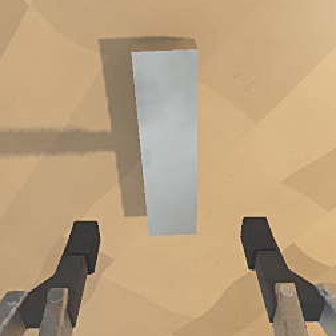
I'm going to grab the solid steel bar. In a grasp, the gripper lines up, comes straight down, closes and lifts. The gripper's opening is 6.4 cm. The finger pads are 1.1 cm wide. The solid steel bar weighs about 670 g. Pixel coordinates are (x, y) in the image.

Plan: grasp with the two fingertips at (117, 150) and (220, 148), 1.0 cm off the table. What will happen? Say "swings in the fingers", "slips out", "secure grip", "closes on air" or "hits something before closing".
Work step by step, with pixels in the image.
Way in: clear.
The fingers overlap it by 1.0 cm from their tips.
Width at the pads: 3.2 cm
Once gripped, the pads press on it head-on.
Weight: about 670 g
Center of mass: (169, 148), 0.1 cm horizontally from the middle of where it's gripped
The pads can hold that.
Answer: secure grip
